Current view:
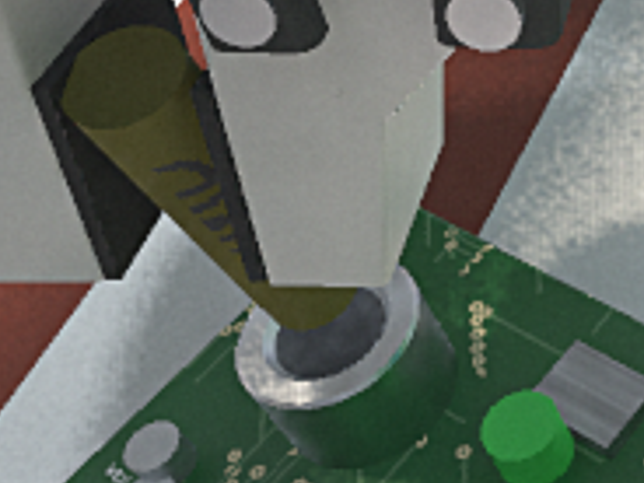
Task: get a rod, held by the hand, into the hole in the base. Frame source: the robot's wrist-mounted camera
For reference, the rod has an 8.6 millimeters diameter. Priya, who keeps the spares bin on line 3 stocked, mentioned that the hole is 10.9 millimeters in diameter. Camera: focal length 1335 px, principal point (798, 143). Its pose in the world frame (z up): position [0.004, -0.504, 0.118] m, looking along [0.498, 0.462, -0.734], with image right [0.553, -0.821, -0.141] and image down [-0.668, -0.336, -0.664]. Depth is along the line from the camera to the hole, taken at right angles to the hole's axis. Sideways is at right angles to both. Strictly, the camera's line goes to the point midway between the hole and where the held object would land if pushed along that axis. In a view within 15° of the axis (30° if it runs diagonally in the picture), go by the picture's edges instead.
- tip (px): (311, 285)
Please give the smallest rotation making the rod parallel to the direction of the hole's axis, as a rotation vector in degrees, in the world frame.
[-9, 7, 0]
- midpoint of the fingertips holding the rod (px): (230, 203)
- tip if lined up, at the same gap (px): (284, 266)
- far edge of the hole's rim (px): (303, 292)
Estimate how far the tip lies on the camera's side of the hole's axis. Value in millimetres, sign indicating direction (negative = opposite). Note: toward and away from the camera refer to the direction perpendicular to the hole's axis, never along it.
+4
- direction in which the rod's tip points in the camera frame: [0.08, 0.52, 0.85]
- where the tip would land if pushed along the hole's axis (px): (352, 344)
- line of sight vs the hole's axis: 44°
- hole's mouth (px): (326, 325)
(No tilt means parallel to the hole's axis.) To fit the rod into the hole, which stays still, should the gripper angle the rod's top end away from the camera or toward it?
Angle the top end 11 degrees away from the camera.
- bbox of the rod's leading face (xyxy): [263, 243, 358, 330]
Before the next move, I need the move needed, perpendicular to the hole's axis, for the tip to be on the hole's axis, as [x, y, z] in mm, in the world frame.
[0.3, 4.1, 0.0]
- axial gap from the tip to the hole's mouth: 10 mm
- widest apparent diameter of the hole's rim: 120 px
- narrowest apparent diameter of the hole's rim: 82 px
